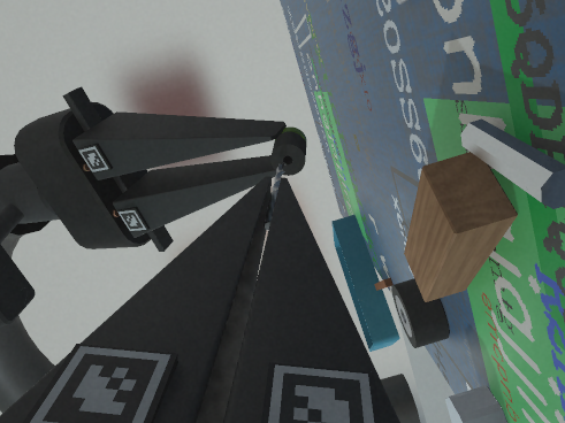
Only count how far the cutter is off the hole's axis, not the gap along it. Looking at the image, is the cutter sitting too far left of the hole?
Yes
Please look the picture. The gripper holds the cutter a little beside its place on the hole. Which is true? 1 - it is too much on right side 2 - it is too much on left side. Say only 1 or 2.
2
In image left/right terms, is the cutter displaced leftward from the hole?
Yes
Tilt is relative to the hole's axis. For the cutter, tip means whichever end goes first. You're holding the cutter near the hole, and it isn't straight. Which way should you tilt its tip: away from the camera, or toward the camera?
toward
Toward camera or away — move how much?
1.9 mm toward the camera.
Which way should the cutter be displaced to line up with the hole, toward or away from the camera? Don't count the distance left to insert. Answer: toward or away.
toward
